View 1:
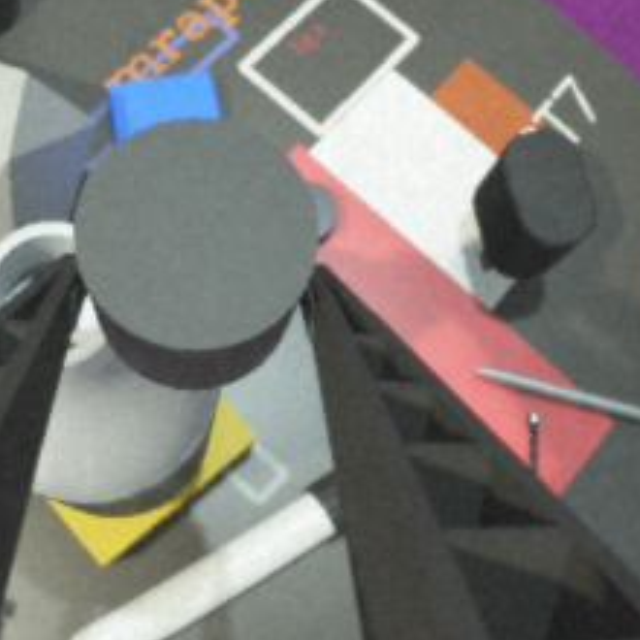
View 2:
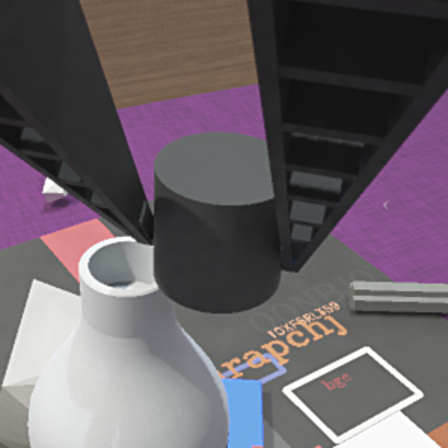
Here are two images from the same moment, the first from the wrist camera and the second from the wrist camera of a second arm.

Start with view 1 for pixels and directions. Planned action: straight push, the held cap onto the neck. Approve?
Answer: Not yet. Shift the held cap 19.4 mm left and 5.0 mm away from the camera. Then push it straight on.

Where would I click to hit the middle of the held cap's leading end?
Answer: (193, 292)

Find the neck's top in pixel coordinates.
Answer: (49, 292)

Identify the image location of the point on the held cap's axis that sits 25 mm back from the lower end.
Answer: (196, 232)

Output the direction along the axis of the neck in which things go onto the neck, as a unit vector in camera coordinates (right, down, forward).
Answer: [-0.02, 0.35, 0.94]

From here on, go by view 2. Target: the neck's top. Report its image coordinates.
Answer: (127, 264)

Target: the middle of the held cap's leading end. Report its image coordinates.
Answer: (216, 272)

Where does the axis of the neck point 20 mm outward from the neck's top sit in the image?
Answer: (125, 186)

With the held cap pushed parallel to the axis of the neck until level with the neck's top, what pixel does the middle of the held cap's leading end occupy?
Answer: (216, 279)

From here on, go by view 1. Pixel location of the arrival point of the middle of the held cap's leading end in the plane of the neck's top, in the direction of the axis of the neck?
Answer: (193, 295)

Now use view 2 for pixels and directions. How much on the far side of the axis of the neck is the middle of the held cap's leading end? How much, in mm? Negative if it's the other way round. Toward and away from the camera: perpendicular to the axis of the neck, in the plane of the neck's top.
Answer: -4.6

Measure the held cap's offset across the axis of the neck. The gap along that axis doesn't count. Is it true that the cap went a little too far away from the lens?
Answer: No
